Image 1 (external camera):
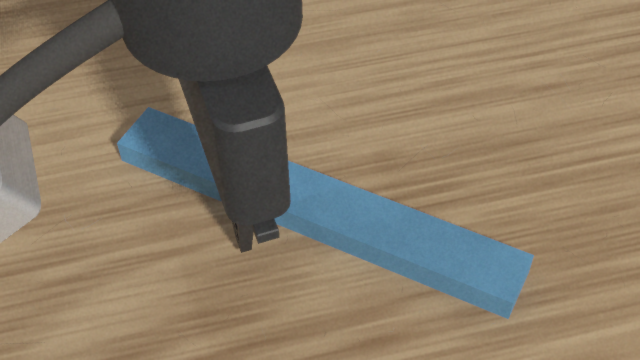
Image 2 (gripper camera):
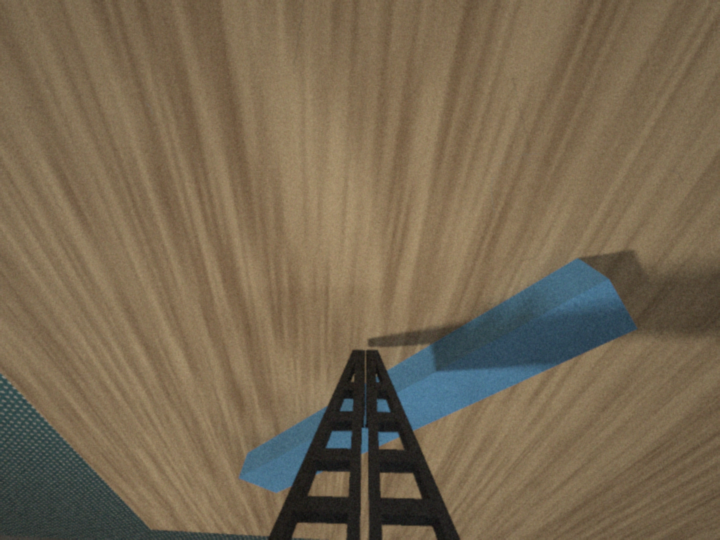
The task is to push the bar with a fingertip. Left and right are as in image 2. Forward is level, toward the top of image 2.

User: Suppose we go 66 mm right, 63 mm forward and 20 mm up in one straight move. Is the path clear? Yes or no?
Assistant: Yes
